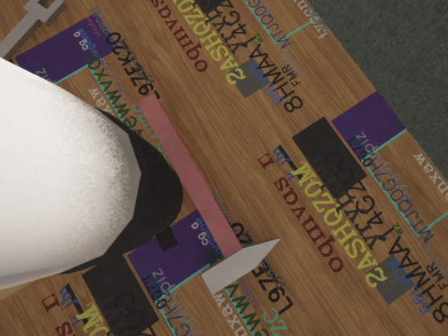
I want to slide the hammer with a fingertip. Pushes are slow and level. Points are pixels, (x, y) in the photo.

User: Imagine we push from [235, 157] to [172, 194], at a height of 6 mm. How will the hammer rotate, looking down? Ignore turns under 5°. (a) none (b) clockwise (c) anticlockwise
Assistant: c
